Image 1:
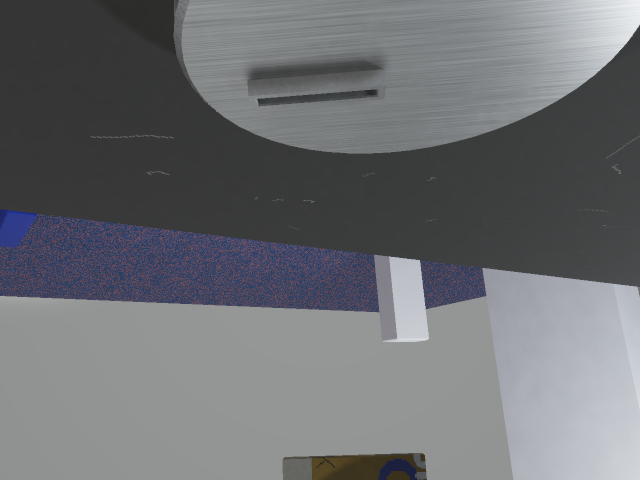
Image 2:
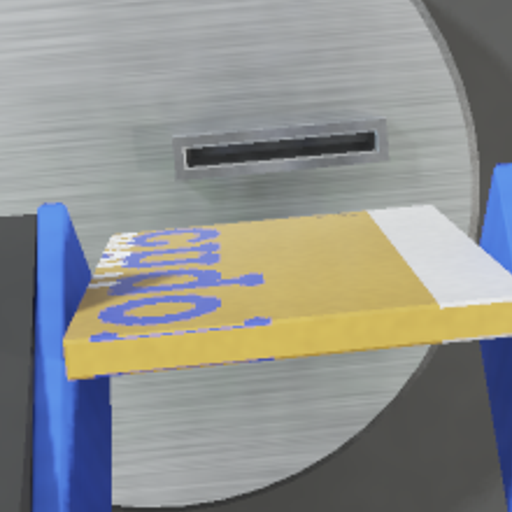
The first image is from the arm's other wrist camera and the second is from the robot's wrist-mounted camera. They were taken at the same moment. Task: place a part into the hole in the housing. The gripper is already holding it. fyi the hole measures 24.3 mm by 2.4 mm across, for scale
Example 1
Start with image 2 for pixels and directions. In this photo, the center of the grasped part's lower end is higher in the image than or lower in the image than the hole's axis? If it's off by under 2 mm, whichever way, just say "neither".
neither
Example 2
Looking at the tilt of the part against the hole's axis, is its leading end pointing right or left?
Left
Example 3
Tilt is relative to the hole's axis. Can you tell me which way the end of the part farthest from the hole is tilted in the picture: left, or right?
Right
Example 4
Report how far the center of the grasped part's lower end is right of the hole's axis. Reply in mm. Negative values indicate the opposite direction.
-1.9
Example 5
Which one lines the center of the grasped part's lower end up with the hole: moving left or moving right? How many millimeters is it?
Right, 1.9 mm
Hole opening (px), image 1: [317, 97]
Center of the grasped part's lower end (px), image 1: [353, 455]
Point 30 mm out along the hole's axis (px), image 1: [327, 240]
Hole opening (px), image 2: [281, 149]
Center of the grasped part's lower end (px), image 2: [273, 232]
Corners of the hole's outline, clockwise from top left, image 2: [185, 149], [375, 131], [376, 150], [187, 167]
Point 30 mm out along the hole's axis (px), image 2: [286, 178]
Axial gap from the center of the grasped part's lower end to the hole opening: 68.1 mm
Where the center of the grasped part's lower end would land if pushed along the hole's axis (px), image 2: [266, 145]
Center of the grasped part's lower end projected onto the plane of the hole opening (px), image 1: [326, 99]
